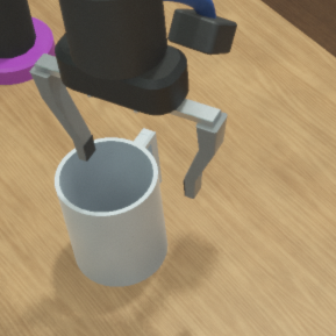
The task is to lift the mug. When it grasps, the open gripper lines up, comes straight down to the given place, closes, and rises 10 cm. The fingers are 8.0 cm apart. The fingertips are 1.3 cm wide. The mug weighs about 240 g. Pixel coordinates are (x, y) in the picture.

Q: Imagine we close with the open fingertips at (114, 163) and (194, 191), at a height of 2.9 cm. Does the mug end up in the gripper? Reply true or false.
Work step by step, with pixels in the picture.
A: Way in: clear.
The fingers overlap it by 5.7 cm from their tips.
Width at the pads: 1.1 cm
Once gripped, the pads press on it head-on.
Weight: about 240 g
Center of mass: (119, 213), 5.7 cm horizontally from the middle of where it's gripped
The pads can hold that.
Answer: true
